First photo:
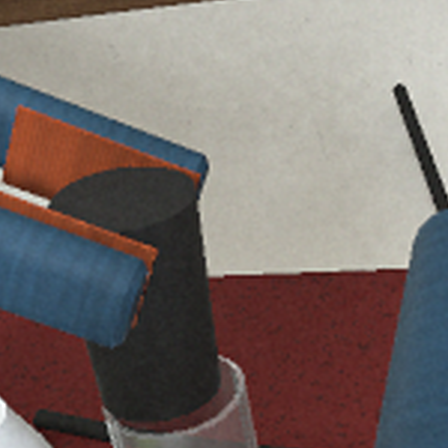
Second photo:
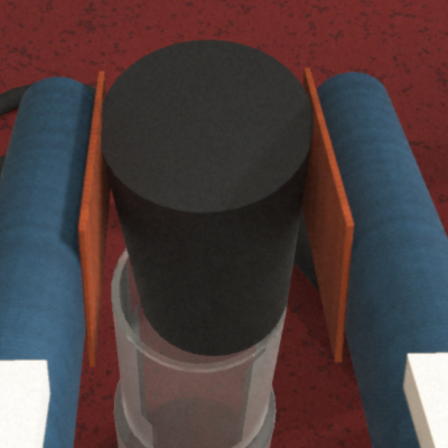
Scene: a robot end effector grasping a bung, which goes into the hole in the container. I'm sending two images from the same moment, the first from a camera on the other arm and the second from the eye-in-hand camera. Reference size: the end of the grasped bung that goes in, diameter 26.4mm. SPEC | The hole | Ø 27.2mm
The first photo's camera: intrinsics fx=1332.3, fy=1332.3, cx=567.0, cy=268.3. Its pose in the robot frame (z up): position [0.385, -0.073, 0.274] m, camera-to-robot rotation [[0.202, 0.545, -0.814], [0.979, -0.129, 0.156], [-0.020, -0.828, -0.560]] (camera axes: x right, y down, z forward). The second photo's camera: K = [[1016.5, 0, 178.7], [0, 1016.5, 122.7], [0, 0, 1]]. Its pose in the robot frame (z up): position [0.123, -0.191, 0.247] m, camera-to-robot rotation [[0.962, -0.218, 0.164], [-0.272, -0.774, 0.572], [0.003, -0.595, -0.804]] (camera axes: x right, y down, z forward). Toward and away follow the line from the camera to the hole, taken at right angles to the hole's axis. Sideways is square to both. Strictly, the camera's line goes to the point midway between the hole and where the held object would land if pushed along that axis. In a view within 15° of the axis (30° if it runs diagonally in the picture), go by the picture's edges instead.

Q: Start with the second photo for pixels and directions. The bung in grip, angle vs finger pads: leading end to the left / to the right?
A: right
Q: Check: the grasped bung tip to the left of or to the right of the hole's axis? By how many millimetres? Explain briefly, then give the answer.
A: Leading end at [213, 286], hole at [199, 287]
Gap along the axis ≈ 3.2 mm
Pushed straight in, it lands at [213, 295]
Its miss has a component of 13.9 px to the right
Scale that way ≈ 5.94 px/mm
Offset = 13.9 / 5.94 = 2.3 mm
Final answer: 2.3 mm right
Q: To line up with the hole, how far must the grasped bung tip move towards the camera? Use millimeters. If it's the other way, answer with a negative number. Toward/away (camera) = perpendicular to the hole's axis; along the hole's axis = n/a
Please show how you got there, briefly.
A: The second photo: leading end at [213, 286], hole at [199, 287]
The first photo: leading end at [162, 387], hole at [174, 392]
Let g be the gap along the axis, d the offset away from the second photo's camera, and s the offset to the right in the second photo
s ≈ 2.3 mm
In the second photo it looks 0.4 mm out along the axis: 0.46 g + 0.89 d - 0.01 s = 0.4
In the first photo it looks 1.7 mm out along the axis: 0.8 g - 0.3 d - 0.53 s = 1.7
Solving: g = 3.2 mm, d = -1.2 mm
Final answer: -1.2
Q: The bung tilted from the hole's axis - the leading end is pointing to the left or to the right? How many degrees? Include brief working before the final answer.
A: Leading end at [213, 286]
30 mm back along its center line: [208, 186]
If it were straight, that would be at [219, 187]
The difference has a component of 11.4 px to the left
At about 7.06 px/mm, that's 11.4 / 7.06 = 1.6 mm
Its rear end leans asin(1.6 / 30) = 3° that way, so its leading end points to the right
Final answer: 3° right
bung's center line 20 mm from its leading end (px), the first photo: [145, 308]
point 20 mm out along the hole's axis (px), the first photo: [156, 317]
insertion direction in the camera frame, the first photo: [0.02, 0.83, 0.56]
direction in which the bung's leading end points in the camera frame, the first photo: [0.01, 0.86, 0.52]
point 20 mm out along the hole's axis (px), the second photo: [201, 227]
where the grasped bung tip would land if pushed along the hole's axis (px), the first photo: [164, 398]
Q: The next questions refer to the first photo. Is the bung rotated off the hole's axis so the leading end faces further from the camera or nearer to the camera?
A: nearer
